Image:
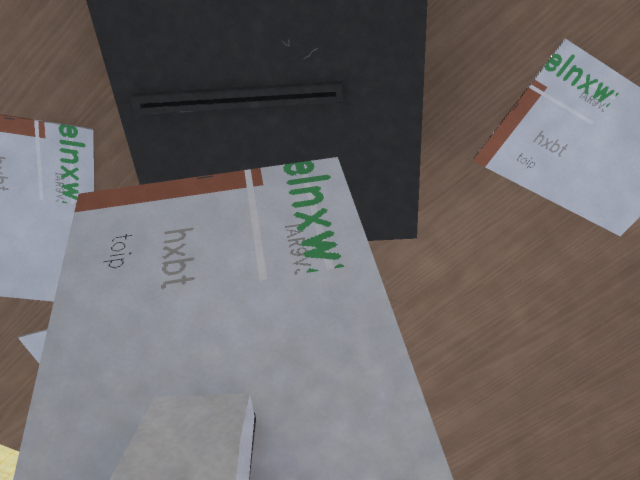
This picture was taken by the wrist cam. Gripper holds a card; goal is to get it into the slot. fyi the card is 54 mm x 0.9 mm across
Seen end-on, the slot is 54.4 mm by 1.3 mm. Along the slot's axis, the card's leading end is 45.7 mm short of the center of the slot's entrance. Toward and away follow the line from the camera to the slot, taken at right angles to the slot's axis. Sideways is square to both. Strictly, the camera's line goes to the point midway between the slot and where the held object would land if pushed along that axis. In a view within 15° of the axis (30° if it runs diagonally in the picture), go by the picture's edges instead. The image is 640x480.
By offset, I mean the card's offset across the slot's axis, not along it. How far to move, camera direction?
2 mm away from the camera.

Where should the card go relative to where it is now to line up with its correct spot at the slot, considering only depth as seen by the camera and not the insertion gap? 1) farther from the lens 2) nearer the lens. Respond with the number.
1

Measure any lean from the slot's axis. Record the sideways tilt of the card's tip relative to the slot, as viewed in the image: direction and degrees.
Left, 11°

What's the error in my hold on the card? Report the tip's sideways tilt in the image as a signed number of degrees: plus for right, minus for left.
-11°

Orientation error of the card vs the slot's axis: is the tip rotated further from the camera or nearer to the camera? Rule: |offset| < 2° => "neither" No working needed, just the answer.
neither
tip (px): (211, 176)
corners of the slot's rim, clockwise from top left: (143, 103), (332, 92), (332, 96), (144, 108)
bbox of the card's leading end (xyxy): [85, 157, 331, 195]
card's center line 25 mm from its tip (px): (216, 255)
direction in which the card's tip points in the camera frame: [-0.17, -0.66, 0.73]
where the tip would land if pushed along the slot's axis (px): (236, 92)
